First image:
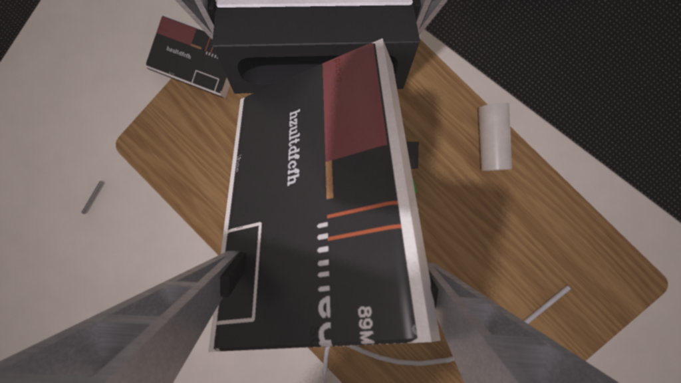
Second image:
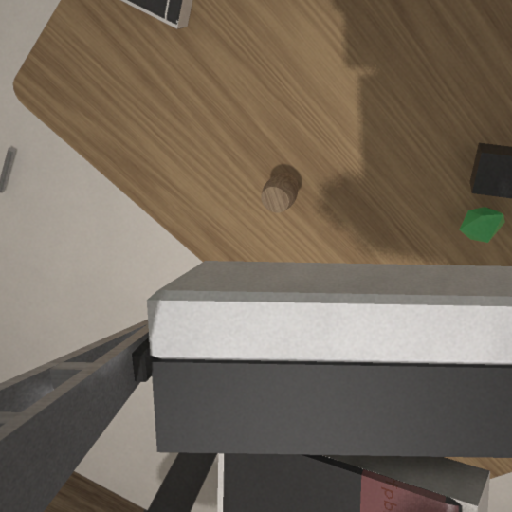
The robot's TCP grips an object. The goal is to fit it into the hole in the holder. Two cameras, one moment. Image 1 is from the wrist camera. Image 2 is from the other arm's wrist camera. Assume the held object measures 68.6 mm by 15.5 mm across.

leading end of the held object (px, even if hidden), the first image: [311, 83]
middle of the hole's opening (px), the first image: [319, 70]
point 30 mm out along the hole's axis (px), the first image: [321, 129]
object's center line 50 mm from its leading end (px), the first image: [312, 185]
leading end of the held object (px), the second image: [341, 443]
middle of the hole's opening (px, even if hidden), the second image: [356, 416]
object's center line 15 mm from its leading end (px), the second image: [339, 502]
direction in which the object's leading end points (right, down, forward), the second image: [0.04, -1.00, -0.06]
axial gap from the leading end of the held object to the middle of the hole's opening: 7 mm
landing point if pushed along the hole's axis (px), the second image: [341, 416]
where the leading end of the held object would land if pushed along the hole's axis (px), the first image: [311, 70]

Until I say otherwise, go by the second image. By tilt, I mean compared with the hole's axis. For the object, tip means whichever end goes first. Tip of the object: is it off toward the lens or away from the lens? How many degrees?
Away from the lens, 6°

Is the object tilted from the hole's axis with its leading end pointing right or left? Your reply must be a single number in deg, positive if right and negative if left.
+1

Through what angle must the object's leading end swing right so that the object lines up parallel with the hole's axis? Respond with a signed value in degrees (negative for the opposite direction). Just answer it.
-1

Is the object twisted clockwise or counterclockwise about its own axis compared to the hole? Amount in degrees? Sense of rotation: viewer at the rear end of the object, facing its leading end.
counterclockwise, 27 deg

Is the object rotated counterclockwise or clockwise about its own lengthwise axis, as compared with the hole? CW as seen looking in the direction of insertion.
counterclockwise

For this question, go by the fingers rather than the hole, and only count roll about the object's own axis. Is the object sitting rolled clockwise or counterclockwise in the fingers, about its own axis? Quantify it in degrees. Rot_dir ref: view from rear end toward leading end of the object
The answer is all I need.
counterclockwise, 28 deg

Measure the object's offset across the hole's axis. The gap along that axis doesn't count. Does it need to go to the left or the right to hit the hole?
right

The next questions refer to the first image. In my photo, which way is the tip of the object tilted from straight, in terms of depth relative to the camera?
Away from the camera

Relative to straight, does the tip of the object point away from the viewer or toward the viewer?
away
